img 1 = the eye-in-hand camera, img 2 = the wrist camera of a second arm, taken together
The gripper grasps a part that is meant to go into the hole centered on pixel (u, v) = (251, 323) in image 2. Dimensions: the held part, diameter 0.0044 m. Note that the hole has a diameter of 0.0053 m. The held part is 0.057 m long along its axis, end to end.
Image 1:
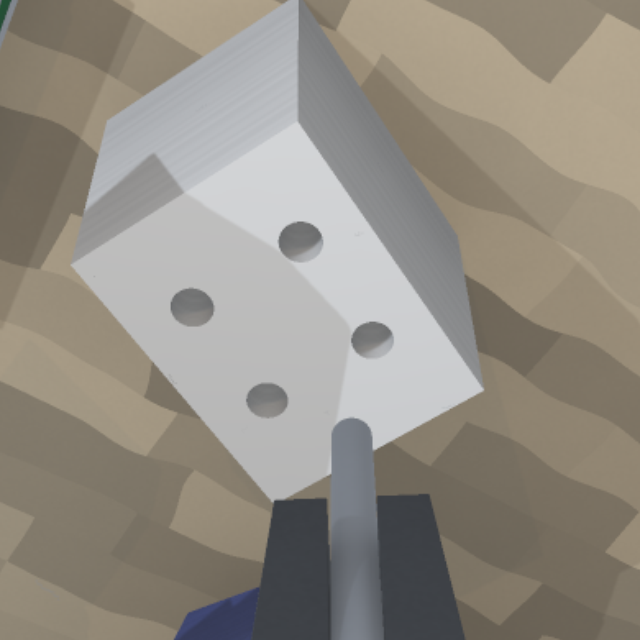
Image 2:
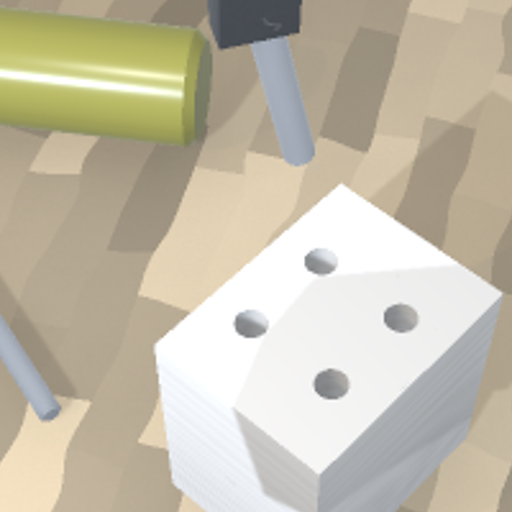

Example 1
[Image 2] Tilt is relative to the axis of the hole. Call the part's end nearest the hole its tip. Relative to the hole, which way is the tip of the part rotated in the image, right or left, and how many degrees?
Right, 11 degrees
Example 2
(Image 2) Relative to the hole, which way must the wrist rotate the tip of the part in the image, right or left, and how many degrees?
Left, 11 degrees
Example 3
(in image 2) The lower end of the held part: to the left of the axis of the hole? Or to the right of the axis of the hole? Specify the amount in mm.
right, 6.8 mm
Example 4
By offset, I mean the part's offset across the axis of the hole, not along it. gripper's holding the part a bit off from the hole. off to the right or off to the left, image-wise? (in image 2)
to the right
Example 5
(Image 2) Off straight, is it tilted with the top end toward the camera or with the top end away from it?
Top toward
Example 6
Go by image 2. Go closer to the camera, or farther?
Closer.
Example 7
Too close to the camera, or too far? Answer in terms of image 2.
Too far.
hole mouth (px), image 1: (300, 242)
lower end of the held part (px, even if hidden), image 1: (351, 434)
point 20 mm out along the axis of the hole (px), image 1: (300, 325)
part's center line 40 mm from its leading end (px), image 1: (356, 610)
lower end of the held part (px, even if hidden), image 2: (299, 155)
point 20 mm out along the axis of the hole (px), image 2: (249, 240)
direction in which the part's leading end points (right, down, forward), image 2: [0.20, 0.45, 0.87]
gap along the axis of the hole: 28.9 mm
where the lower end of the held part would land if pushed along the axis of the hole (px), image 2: (295, 284)
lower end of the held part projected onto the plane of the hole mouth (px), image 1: (346, 305)
